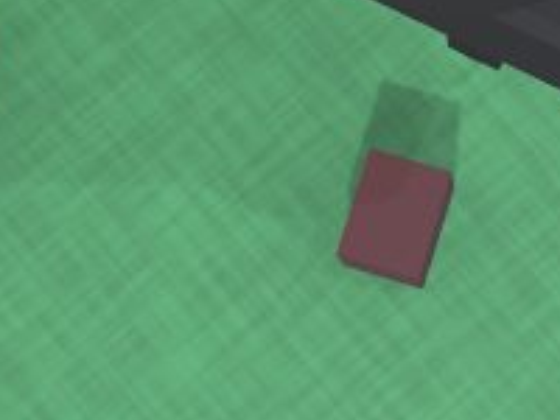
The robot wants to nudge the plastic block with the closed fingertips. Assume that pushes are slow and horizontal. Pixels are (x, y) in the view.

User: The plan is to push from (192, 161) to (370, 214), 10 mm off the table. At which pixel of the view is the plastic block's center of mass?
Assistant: (397, 220)

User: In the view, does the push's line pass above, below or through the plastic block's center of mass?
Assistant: Through it

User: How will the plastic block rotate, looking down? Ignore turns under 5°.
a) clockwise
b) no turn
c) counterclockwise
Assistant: b
